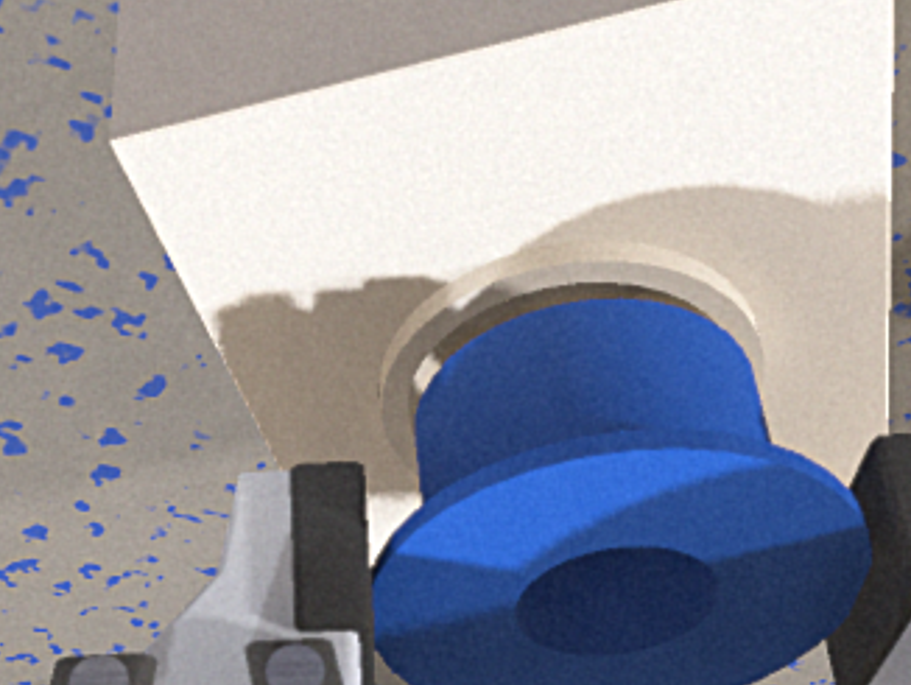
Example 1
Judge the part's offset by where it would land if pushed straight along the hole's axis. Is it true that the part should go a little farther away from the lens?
Yes

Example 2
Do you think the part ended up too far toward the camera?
Yes

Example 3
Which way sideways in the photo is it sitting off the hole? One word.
right
